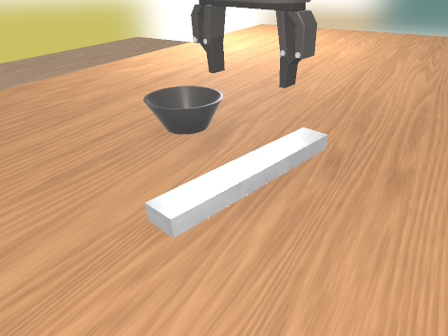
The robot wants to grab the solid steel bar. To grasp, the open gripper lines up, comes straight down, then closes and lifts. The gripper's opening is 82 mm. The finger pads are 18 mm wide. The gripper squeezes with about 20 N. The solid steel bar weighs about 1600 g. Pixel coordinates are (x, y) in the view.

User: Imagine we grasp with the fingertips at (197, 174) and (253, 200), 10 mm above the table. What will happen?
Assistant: It swings in the fingers, since they grip too far from its center of mass.
